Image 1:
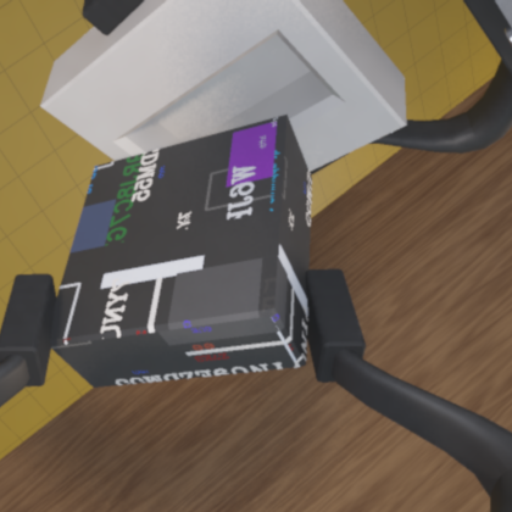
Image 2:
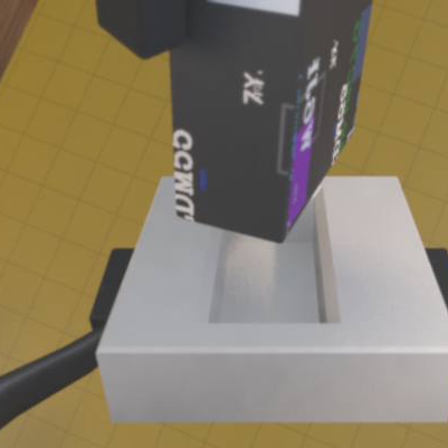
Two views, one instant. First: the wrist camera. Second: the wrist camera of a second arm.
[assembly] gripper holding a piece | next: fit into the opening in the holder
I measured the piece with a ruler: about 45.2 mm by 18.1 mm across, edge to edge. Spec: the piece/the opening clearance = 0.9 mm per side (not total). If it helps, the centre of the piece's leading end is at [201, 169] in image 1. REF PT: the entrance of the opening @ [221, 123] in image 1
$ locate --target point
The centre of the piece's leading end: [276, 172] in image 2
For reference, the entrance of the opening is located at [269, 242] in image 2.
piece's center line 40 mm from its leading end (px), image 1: [177, 316]
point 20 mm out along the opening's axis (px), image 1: [212, 190]
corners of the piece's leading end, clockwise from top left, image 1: [100, 165], [284, 115], [307, 173], [133, 212]
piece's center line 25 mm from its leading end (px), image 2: [286, 33]
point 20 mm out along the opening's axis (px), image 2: [268, 144]
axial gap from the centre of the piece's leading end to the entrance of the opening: 13.3 mm
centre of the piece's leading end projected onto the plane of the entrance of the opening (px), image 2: [276, 234]
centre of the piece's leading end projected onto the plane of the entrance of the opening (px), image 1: [208, 125]
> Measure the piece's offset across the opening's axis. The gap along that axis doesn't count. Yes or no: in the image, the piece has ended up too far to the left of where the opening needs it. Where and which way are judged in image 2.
No
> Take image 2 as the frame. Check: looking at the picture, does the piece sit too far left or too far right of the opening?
Too far right
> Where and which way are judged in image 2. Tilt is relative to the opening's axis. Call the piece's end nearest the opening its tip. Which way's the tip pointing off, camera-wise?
Away from the camera.
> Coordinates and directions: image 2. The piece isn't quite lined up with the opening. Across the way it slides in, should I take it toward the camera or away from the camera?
toward
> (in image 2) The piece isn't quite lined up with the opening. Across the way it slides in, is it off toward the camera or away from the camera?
away
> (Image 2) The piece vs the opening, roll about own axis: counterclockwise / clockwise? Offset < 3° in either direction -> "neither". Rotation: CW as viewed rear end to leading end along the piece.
clockwise
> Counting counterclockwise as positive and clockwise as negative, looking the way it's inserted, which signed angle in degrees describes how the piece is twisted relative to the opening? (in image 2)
-19°
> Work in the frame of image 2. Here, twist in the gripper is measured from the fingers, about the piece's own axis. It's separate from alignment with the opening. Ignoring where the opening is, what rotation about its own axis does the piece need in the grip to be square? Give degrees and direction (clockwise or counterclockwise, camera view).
24° clockwise
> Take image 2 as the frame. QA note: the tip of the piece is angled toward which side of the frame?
Left
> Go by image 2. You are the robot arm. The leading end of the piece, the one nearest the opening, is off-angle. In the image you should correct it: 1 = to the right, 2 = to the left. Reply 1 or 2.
1
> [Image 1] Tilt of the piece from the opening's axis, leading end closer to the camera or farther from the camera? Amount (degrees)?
farther, 5°
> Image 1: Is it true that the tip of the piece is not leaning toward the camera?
Yes
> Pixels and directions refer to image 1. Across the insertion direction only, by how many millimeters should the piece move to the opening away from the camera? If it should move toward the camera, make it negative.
-1.3 mm
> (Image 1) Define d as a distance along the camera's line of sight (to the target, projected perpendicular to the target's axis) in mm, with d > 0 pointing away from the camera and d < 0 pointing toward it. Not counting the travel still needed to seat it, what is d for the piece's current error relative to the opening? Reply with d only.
1.3
